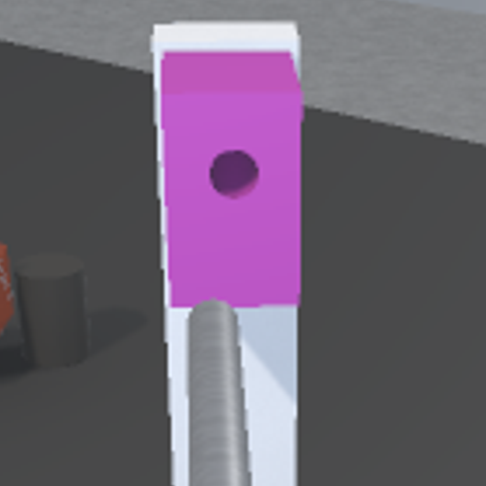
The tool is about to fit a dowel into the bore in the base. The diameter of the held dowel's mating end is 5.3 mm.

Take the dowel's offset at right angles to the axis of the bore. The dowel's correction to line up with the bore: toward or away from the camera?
Toward

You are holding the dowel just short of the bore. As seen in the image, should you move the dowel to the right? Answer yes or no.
Yes
